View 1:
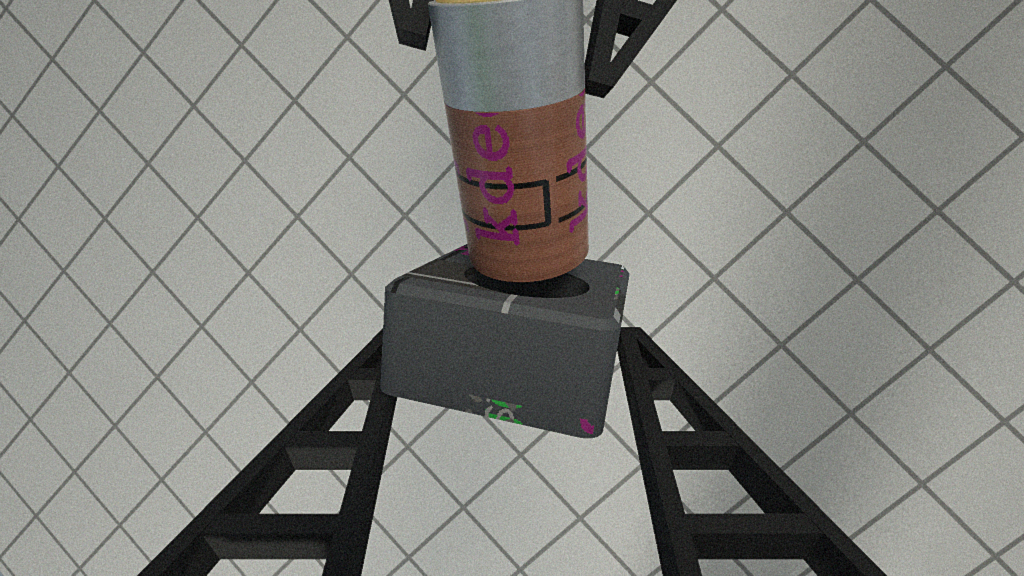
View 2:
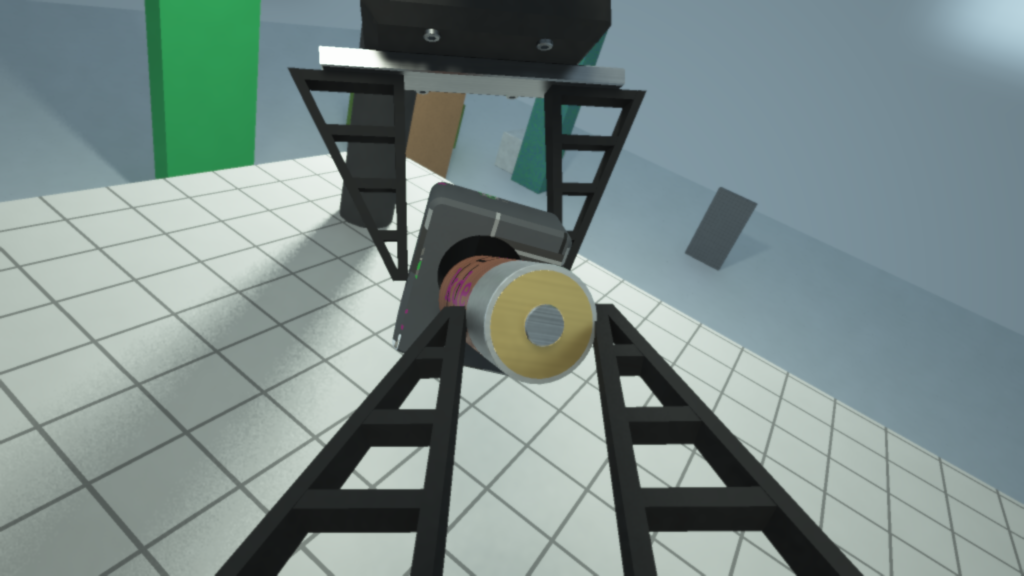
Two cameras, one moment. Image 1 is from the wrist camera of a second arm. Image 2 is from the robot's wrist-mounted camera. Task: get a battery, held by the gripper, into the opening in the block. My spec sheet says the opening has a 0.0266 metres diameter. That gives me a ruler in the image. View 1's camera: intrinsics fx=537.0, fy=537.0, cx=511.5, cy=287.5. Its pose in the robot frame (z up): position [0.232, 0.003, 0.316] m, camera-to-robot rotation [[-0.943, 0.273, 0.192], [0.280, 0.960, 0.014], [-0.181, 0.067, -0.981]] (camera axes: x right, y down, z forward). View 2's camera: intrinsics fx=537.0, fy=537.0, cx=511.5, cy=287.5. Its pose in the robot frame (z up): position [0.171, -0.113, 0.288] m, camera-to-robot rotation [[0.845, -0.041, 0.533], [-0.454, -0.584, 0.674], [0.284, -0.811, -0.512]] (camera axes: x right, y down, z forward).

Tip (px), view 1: (528,251)
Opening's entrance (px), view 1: (526,279)
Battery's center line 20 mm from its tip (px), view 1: (520,163)
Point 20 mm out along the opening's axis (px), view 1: (538,183)
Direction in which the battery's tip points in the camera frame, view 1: [0.10, 0.83, 0.55]
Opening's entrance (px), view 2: (481,276)
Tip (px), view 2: (481,298)
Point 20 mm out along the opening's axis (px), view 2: (485,304)
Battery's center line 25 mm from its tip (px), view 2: (506,309)
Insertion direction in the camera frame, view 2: [-0.11, -0.40, 0.91]
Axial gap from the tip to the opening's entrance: 5 mm
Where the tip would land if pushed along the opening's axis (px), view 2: (480,292)
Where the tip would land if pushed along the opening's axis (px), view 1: (526,273)
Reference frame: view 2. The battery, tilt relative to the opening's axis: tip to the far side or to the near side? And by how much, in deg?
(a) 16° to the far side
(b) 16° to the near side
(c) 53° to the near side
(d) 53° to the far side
a
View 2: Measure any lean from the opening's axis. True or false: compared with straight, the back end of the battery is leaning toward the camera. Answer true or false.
true
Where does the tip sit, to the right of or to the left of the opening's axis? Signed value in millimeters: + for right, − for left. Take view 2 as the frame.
-1
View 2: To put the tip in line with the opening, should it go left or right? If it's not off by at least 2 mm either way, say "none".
none
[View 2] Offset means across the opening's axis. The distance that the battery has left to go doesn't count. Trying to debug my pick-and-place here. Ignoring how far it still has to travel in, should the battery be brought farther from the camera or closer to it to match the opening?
Closer
